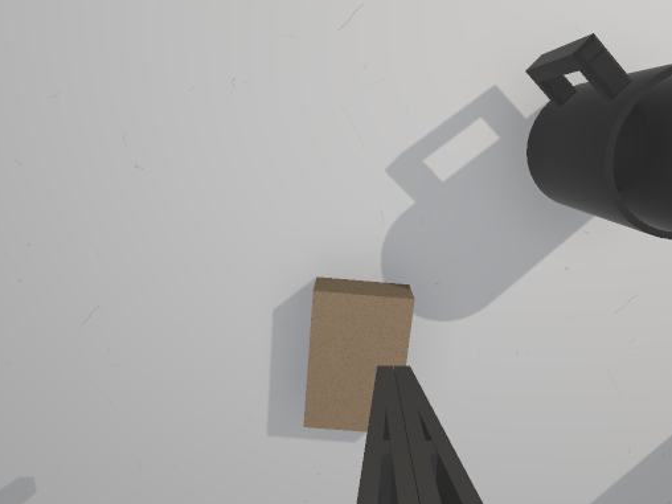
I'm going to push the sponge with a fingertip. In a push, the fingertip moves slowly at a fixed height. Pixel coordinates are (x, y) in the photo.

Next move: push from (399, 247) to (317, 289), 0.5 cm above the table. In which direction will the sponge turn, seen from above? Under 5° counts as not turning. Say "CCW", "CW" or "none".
CCW

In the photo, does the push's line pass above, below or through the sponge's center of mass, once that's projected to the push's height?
Above it

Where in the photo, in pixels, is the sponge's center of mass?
(356, 355)

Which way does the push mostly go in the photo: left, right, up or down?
left
